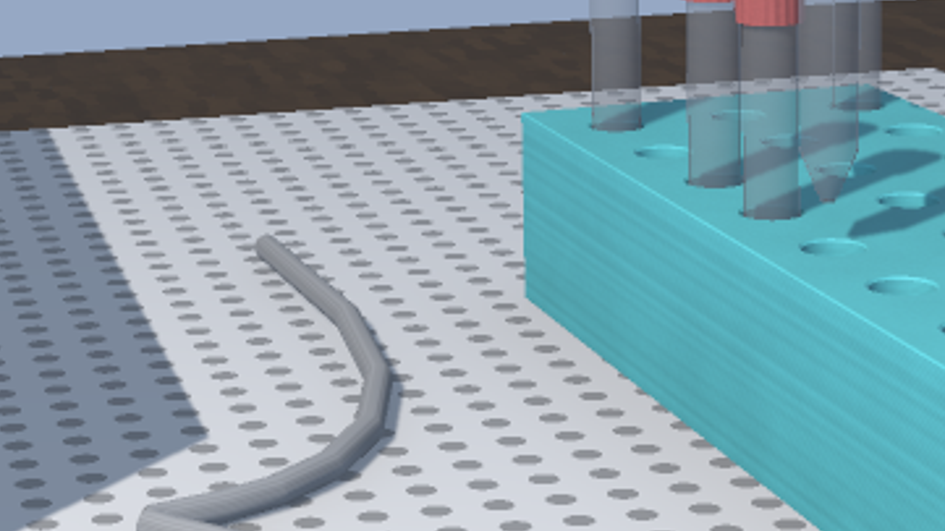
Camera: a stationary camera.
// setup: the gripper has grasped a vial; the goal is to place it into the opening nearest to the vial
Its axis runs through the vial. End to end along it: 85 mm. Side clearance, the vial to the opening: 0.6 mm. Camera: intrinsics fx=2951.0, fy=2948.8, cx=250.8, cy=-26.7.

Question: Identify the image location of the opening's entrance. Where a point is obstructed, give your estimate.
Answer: [833, 247]
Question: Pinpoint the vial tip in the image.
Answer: [827, 201]
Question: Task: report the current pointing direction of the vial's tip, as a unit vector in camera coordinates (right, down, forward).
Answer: [0.02, 0.99, 0.17]
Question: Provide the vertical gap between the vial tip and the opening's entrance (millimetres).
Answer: 8.4 mm
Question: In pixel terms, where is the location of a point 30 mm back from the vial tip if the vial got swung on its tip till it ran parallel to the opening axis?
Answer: [827, 37]
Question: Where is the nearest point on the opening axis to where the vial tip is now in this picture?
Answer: [833, 201]
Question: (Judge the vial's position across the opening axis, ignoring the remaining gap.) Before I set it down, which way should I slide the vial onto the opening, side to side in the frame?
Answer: Right
